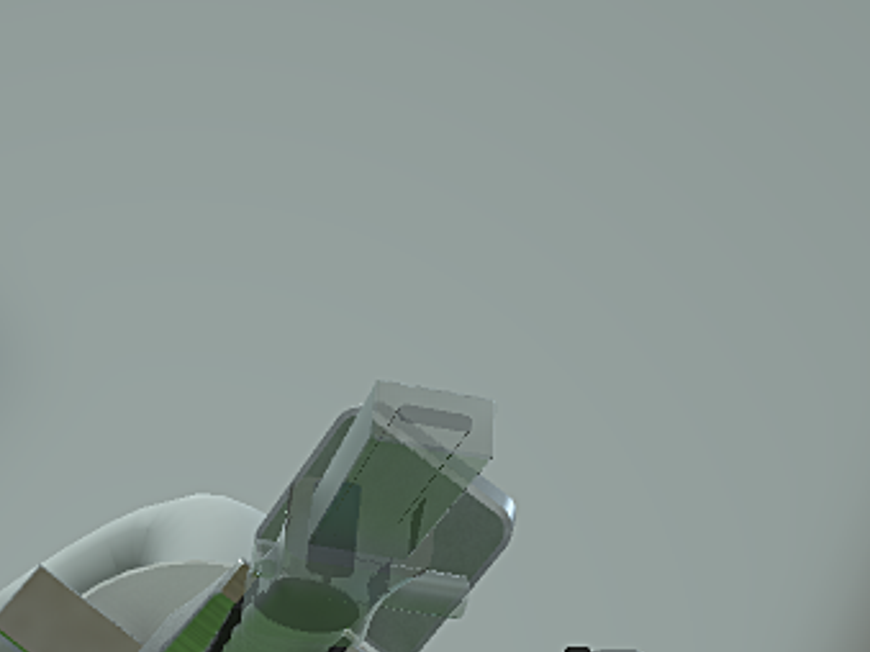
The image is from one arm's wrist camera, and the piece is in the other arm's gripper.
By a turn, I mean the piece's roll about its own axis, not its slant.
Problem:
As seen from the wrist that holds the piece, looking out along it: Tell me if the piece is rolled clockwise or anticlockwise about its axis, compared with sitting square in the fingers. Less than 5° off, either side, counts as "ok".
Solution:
Clockwise
